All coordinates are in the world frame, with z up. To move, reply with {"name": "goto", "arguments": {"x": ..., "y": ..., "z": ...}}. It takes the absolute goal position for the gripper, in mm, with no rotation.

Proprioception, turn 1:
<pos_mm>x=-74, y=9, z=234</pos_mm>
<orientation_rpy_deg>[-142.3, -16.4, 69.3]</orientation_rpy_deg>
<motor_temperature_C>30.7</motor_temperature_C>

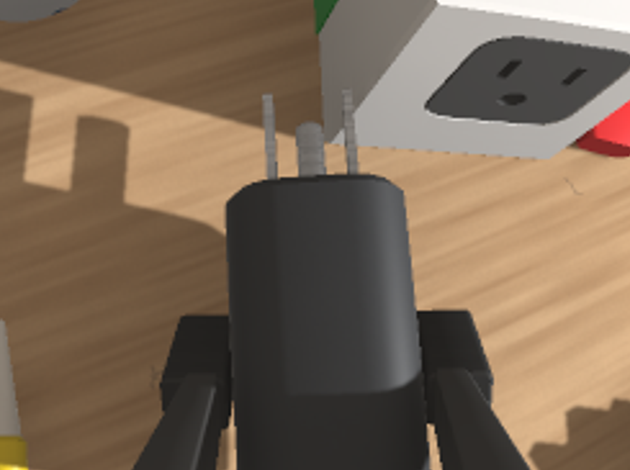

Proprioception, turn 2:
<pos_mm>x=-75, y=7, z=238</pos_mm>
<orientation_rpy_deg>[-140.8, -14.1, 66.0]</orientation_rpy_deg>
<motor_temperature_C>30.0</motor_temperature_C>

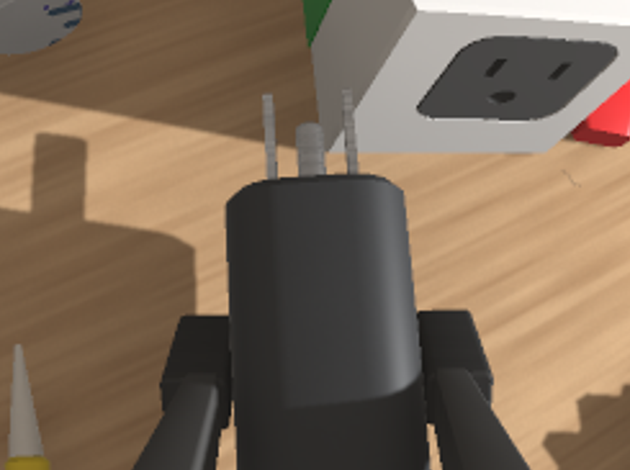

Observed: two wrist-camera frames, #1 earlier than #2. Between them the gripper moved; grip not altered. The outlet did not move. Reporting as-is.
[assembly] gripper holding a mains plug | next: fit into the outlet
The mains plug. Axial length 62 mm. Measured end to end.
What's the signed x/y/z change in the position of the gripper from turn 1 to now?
x=-1, y=-2, z=4
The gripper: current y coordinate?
7 mm
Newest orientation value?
[-140.8, -14.1, 66.0]
